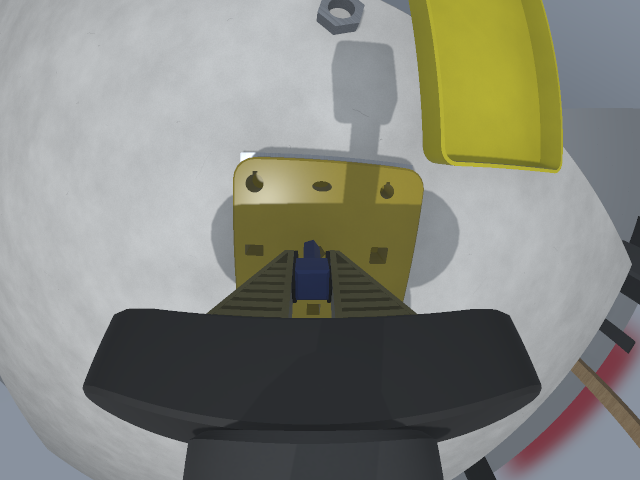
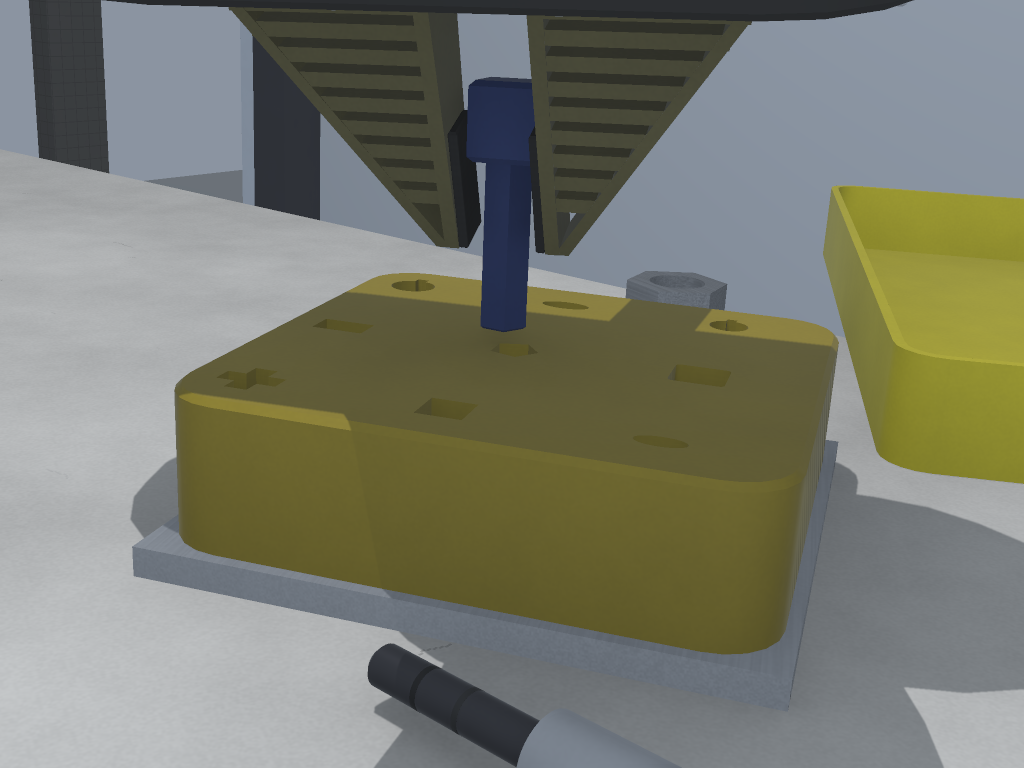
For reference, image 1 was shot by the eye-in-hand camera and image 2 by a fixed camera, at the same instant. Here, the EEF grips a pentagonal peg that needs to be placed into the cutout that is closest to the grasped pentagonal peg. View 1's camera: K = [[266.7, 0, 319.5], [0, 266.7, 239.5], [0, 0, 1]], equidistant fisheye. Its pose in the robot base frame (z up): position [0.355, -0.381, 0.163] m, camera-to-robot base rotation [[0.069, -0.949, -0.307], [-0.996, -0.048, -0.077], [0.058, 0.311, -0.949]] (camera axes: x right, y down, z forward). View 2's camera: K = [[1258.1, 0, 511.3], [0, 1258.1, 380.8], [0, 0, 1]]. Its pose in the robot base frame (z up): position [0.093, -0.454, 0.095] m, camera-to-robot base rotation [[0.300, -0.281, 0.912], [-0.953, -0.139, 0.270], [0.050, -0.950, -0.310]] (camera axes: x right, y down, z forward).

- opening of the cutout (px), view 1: [317, 253]
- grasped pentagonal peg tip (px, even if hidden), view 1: [310, 247]
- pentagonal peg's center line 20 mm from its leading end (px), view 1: [311, 261]
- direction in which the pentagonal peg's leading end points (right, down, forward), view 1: [-0.04, -0.30, 0.95]
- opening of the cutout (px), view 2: [514, 349]
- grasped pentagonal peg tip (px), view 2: [502, 326]
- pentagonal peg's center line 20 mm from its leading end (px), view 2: [506, 220]
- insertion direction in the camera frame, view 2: [-0.05, 0.95, 0.31]
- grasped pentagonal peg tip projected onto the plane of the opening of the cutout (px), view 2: [501, 340]
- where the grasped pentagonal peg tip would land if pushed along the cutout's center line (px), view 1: [310, 245]

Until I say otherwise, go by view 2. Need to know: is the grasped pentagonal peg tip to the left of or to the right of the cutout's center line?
left

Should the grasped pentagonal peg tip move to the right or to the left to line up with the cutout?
right

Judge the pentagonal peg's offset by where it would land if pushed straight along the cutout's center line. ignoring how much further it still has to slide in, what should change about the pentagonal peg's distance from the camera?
make it closer

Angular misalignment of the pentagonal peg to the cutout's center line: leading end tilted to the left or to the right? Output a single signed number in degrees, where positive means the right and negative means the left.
1

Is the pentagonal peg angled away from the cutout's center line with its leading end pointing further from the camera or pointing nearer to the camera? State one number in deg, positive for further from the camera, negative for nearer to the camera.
-1

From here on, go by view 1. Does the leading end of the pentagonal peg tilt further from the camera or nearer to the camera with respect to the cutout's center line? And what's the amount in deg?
1° further

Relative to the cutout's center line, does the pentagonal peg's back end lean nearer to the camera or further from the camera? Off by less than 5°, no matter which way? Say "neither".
neither
